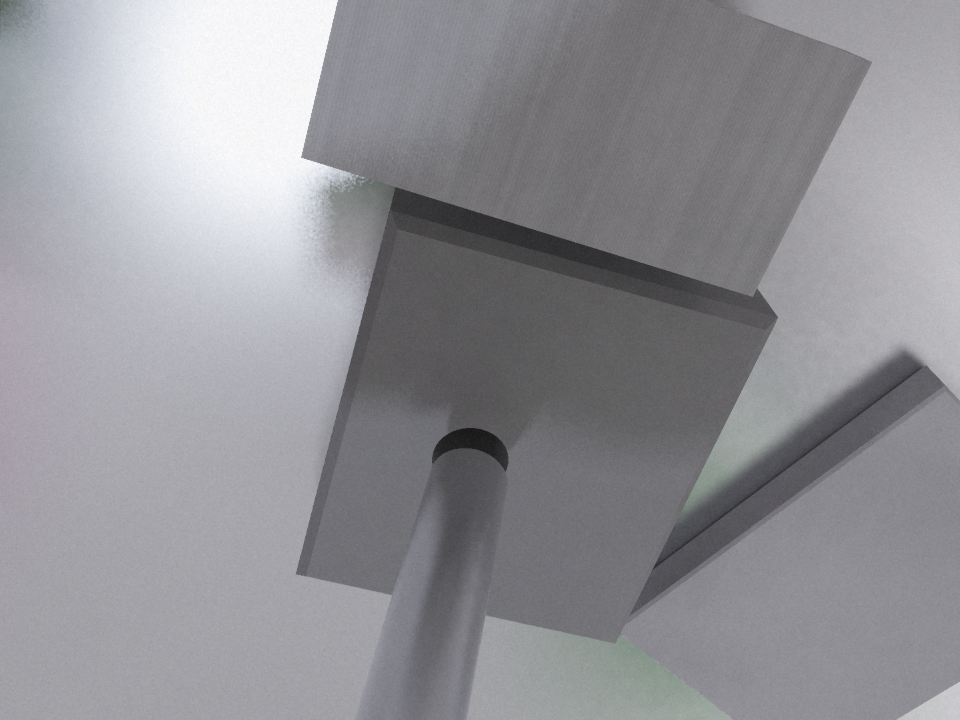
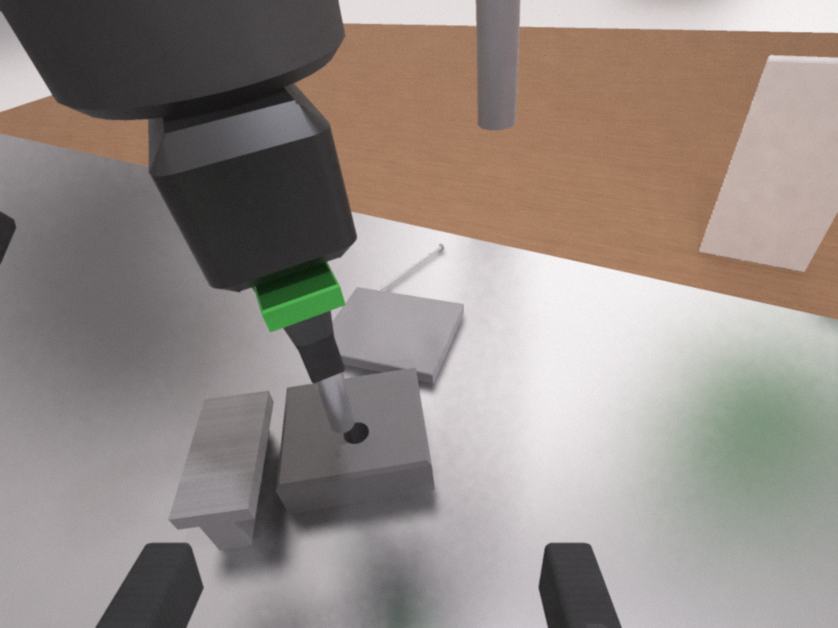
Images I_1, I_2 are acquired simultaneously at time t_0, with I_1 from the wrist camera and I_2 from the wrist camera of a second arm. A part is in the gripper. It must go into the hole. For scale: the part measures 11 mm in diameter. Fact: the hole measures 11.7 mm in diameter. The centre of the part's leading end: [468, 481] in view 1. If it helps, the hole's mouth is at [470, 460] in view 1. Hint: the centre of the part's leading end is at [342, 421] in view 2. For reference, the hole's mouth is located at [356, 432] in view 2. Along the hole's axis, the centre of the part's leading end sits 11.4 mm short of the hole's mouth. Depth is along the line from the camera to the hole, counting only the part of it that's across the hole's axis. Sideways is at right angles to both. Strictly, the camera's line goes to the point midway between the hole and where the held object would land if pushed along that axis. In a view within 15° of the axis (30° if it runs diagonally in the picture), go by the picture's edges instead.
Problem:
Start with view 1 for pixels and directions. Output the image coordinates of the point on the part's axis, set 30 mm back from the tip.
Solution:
[429, 643]
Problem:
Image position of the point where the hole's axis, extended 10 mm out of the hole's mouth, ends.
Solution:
[470, 500]
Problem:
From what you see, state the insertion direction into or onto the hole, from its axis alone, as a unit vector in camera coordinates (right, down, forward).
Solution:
[0.00, -0.47, 0.88]
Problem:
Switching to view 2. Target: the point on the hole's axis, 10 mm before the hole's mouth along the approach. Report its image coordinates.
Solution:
[352, 419]
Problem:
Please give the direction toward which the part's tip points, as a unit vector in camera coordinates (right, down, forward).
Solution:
[0.02, 0.65, 0.76]
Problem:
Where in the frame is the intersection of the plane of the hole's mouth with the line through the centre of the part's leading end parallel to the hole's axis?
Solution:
[347, 437]
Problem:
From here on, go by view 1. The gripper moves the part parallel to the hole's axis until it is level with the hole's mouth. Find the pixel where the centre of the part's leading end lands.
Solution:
[468, 436]
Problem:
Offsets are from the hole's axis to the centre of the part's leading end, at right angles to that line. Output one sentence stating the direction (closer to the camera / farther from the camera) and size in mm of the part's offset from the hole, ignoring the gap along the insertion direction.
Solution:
The part is 4.3 mm closer to the camera.
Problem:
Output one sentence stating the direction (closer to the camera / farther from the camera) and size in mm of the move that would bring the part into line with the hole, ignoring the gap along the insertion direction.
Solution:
Move it 4.3 mm farther from the camera.
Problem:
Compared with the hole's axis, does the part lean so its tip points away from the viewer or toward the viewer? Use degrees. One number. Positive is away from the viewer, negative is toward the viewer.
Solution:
0
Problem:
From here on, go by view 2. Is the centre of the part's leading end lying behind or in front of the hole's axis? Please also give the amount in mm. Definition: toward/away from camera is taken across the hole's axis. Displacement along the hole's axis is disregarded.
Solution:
In front, 0.5 mm
